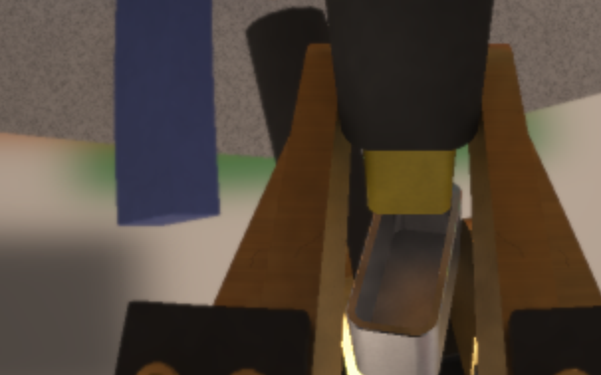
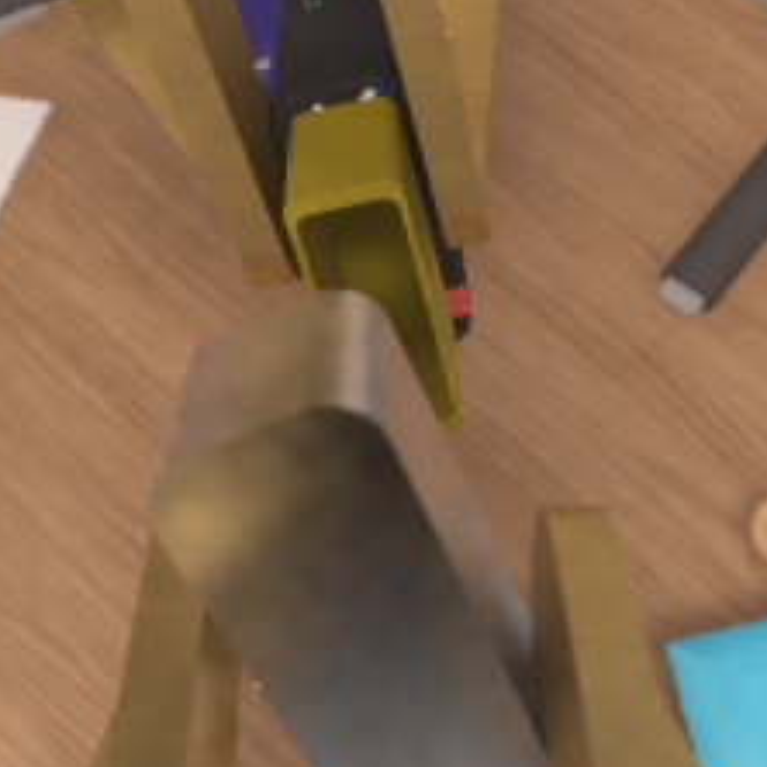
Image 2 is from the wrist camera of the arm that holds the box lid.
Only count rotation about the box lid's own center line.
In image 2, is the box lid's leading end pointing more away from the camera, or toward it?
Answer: Away
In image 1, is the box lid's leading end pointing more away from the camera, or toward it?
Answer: Toward
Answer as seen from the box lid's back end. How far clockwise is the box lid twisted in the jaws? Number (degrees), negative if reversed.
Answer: -22
